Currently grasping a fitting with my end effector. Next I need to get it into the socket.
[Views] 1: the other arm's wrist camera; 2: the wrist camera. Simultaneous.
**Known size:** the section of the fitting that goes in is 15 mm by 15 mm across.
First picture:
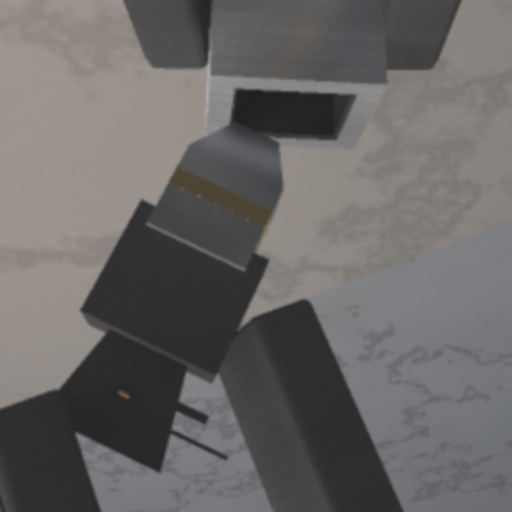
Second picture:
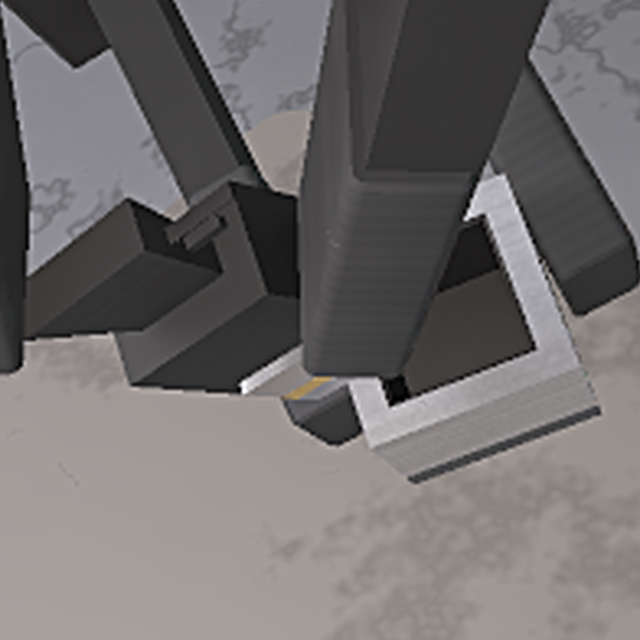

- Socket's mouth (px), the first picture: (289, 116)
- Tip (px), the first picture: (255, 140)
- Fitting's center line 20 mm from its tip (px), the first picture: (196, 255)
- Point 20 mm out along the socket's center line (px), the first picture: (289, 239)
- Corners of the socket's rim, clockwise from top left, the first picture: (238, 90), (353, 95), (333, 139), (231, 134)
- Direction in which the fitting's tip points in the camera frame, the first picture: [0.40, -0.83, 0.39]
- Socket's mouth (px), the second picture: (437, 310)
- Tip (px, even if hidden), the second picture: (386, 317)
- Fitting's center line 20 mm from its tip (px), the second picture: (274, 300)
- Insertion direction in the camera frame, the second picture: [0.34, 0.20, 0.92]
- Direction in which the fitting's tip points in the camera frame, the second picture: [0.68, 0.01, 0.74]
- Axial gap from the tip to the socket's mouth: 4 mm
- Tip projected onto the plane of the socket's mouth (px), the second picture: (395, 327)
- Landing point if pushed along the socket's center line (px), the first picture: (255, 114)

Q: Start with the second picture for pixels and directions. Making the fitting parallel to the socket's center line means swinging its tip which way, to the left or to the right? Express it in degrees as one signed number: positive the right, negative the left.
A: -22.8

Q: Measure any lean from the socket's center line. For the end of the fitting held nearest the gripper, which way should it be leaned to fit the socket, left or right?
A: right

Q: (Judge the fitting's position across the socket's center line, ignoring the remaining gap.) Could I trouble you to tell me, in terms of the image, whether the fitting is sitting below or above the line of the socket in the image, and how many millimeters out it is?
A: Below, 2 mm

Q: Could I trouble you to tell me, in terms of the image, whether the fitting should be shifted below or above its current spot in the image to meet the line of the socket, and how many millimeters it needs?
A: Above, 2 mm

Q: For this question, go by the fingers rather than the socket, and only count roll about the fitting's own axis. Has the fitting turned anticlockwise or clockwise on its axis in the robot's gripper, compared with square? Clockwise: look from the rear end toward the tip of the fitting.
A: Anticlockwise

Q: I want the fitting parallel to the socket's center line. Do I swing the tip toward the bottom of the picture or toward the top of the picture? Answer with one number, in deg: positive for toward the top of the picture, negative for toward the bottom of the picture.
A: -8.2

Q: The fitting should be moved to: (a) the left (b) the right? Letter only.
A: b
